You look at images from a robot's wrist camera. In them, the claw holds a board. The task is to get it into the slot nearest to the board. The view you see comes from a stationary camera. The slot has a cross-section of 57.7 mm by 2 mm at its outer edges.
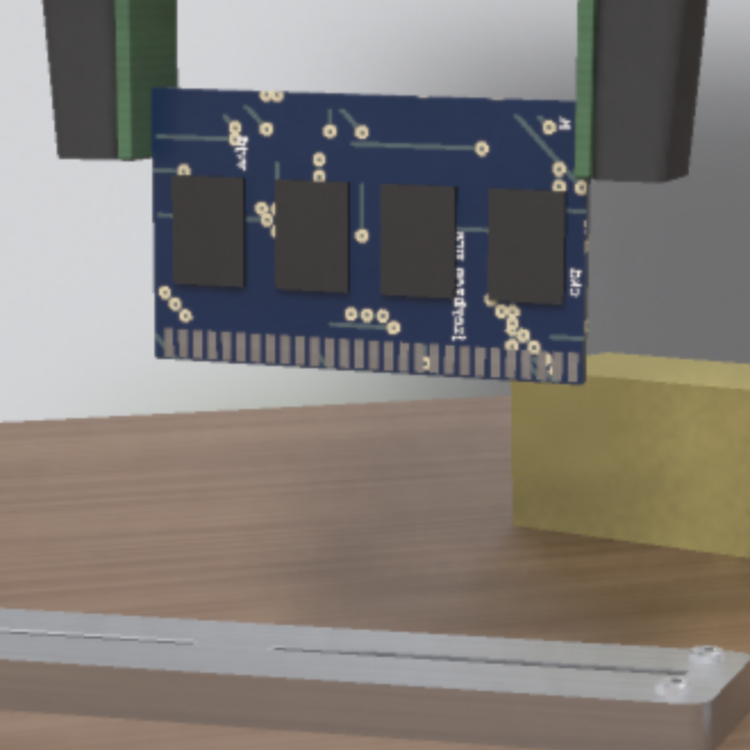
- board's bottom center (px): (365, 370)
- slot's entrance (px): (473, 659)
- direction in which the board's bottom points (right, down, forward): [-0.02, 0.97, 0.23]
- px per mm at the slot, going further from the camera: 1.8
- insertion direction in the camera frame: [0.01, 0.98, 0.20]
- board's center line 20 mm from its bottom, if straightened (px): (361, 211)
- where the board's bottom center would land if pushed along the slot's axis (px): (373, 676)
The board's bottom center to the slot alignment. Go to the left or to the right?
right
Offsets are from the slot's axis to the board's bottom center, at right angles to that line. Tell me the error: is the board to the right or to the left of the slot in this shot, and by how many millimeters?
To the left, 13 millimeters
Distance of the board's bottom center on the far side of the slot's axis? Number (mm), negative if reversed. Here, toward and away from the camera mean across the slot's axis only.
-8
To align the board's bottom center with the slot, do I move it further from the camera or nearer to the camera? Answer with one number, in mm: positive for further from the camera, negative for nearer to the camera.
+8
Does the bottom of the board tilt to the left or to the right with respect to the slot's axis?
left
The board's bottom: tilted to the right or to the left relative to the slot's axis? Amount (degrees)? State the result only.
1.5° left
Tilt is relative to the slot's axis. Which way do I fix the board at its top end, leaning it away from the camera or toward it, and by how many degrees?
Away from the camera, 1.5°
